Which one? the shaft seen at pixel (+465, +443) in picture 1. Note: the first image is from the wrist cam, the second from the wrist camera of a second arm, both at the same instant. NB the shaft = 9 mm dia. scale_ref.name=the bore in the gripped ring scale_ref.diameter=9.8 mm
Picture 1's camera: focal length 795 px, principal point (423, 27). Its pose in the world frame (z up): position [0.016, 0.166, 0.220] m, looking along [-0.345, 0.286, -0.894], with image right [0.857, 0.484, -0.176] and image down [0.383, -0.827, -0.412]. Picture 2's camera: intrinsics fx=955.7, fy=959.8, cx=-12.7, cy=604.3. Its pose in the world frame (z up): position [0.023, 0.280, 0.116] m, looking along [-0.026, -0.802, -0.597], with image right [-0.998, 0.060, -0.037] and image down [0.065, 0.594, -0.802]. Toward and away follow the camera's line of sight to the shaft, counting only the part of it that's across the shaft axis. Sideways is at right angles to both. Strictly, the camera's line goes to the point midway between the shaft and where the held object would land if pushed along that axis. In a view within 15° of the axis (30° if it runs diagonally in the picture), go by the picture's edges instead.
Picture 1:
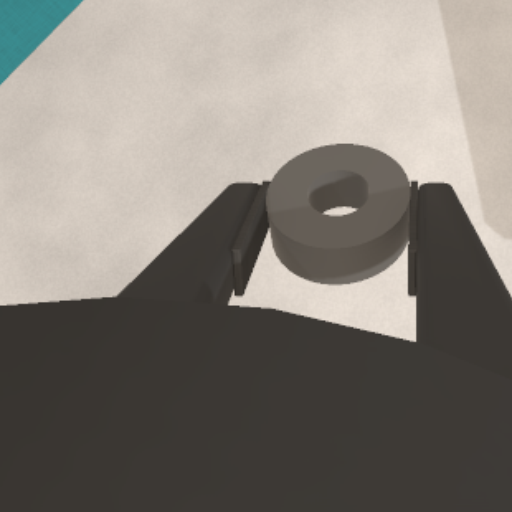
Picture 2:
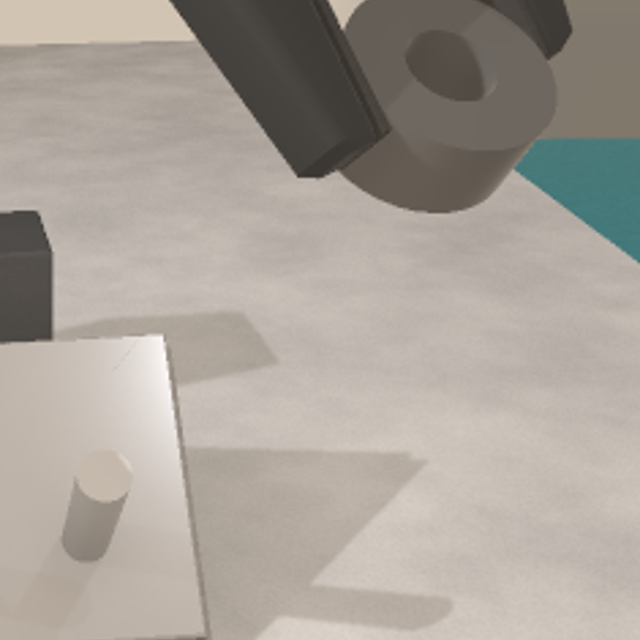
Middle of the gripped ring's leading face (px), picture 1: (341, 229)
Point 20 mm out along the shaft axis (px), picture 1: (484, 386)
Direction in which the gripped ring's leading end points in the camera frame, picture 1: [0.00, 0.83, 0.55]
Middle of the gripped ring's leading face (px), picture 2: (407, 133)
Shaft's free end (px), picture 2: (104, 475)
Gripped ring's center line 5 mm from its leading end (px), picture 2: (432, 94)
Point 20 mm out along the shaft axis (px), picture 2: (122, 415)
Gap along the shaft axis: 56 mm
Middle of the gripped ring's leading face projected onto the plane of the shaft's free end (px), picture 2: (262, 391)
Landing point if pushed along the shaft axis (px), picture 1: (315, 420)
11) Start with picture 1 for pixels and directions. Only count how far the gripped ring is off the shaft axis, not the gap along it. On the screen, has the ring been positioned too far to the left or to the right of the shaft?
It has been positioned too far to the left.
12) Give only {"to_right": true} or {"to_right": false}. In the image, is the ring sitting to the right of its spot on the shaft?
{"to_right": false}
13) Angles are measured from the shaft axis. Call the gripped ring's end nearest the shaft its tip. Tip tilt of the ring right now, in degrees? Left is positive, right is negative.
-8.4°
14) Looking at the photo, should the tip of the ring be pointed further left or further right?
It should be pointed further left.
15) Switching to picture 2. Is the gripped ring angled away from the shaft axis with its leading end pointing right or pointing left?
Left
